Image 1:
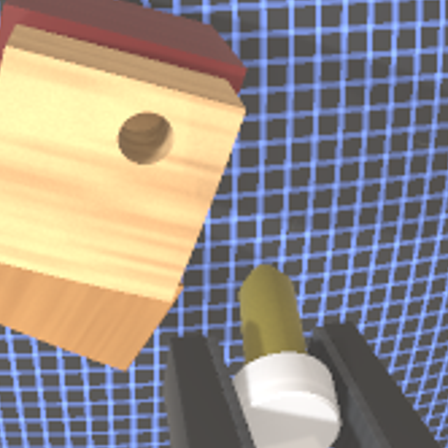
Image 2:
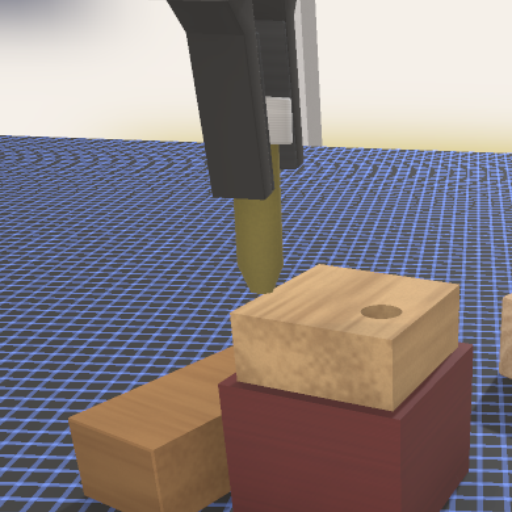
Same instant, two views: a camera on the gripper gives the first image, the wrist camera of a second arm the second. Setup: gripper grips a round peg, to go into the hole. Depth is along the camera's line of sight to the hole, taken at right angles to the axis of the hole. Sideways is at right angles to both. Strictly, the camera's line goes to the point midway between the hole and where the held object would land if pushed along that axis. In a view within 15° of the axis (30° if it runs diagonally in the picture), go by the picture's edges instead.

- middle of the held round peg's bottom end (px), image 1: [263, 275]
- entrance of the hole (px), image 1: [146, 138]
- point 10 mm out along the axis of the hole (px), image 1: [149, 156]
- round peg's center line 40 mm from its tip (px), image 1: [280, 397]
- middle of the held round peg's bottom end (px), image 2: [261, 291]
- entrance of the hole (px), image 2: [381, 311]
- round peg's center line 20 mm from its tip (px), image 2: [258, 216]
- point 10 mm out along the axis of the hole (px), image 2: [380, 280]
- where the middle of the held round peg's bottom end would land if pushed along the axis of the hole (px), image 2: [265, 338]
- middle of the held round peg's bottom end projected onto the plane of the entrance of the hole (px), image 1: [251, 244]
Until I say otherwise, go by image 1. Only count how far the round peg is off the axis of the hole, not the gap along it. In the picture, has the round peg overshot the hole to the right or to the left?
It has overshot to the right.
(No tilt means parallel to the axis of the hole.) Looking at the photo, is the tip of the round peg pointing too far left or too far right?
It's pointing too far right.
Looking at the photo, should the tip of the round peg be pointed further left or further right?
It should be pointed further left.
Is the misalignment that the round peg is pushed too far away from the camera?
Yes
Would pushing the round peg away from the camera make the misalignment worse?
Yes
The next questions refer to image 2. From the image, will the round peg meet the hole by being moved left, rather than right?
No
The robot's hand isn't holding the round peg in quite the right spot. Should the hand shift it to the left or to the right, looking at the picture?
It should shift it to the right.
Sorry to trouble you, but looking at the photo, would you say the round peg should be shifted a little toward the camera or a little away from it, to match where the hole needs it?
away
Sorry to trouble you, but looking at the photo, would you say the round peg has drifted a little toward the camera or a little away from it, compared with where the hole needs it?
toward
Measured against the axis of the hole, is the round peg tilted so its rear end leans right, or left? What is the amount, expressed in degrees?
right, 2°
